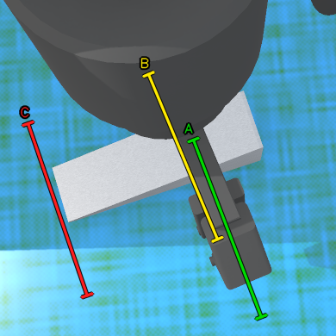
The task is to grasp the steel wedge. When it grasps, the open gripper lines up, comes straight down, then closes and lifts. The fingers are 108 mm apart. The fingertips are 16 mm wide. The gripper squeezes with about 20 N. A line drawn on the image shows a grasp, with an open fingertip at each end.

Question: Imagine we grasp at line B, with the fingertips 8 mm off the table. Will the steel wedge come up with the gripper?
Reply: Yes.
